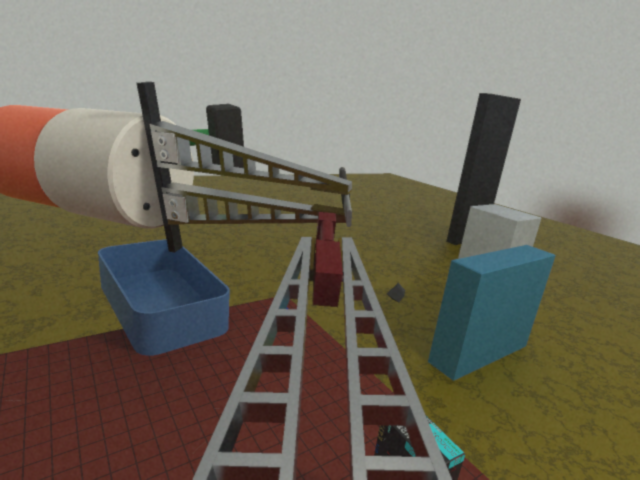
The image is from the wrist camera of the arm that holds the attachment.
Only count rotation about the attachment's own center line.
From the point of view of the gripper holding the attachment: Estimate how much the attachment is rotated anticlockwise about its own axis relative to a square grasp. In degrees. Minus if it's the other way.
-5
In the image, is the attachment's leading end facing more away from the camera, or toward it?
away
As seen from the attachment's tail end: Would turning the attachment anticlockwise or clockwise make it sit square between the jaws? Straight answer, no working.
anticlockwise
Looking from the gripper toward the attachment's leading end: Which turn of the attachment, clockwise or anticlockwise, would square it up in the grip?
anticlockwise
